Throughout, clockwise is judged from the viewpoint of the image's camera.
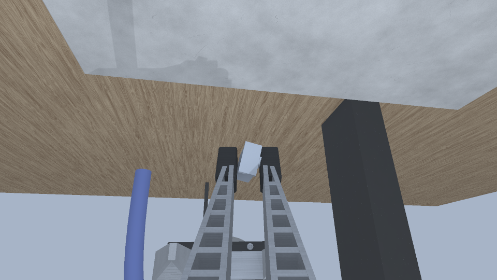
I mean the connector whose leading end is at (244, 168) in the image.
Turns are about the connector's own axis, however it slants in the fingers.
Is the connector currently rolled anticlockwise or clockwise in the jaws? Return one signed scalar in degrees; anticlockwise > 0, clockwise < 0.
-12
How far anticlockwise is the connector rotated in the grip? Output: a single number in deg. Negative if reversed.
-12
